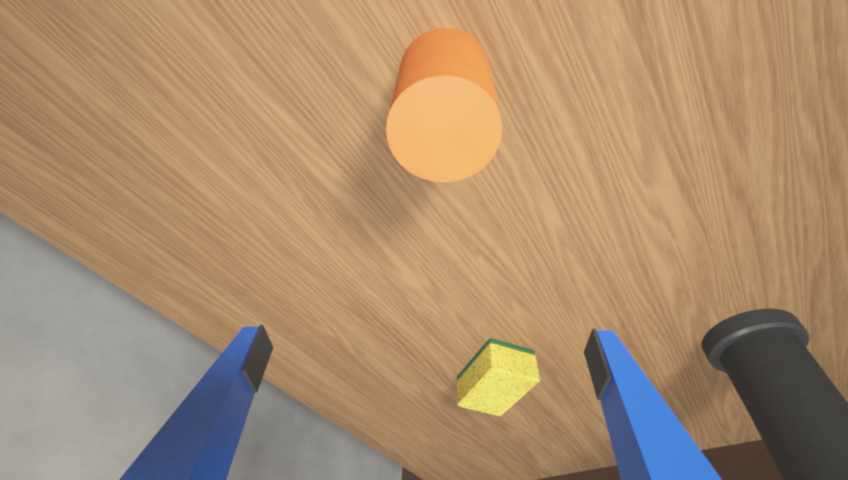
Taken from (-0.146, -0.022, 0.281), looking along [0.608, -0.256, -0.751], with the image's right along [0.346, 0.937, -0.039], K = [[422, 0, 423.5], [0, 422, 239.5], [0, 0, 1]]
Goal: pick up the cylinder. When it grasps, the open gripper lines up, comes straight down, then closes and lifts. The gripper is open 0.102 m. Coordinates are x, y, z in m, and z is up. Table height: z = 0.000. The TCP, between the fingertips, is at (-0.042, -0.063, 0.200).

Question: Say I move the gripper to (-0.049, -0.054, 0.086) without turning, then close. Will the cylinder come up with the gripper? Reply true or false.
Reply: false

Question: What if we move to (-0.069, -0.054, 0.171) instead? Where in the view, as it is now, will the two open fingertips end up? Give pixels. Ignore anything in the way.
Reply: (273, 210) and (584, 209)

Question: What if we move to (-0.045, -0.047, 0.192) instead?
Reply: (311, 300) and (634, 303)

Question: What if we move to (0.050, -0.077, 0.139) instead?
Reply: (372, 344) and (552, 347)
